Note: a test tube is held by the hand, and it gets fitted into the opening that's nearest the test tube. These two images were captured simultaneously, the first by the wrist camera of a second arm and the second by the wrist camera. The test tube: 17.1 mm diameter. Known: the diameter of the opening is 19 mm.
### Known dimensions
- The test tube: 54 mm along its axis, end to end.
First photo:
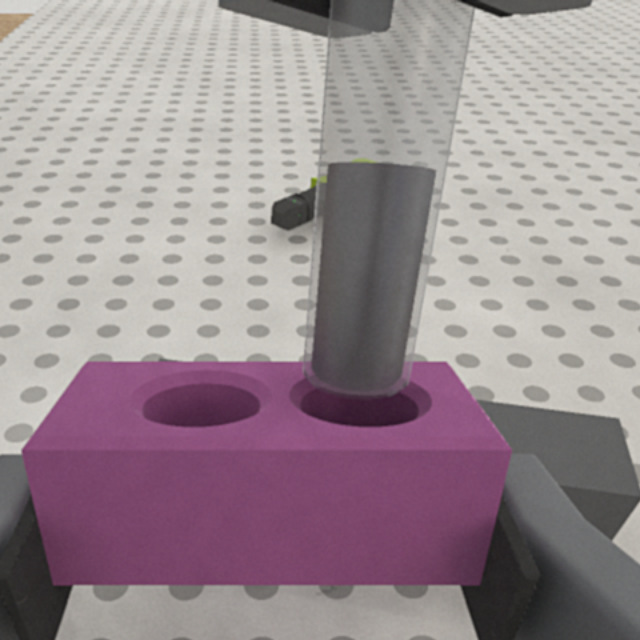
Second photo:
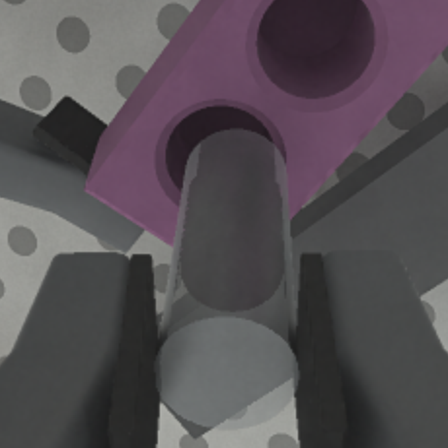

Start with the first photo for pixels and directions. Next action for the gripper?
Tilt the test tube's rear end 2° left, pivoting on its leading end. Shift the test tube 1.0 mm right and 2.8 mm closer to the camera. Then push it straight in.
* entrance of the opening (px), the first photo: (359,395)
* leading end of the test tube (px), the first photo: (354,379)
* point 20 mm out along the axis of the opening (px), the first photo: (371,265)
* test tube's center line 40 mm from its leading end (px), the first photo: (392,83)
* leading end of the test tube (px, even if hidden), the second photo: (236,173)
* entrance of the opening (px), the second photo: (220,162)
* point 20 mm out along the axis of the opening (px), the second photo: (220,216)
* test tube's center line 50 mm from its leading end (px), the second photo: (227,354)
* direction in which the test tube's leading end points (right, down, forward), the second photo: [0.03, -0.55, 0.83]
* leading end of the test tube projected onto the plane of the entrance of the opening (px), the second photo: (236,169)
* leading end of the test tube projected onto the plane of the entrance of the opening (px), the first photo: (354,388)
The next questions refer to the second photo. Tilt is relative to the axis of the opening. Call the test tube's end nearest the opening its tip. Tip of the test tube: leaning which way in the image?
Right
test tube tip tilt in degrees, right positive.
2
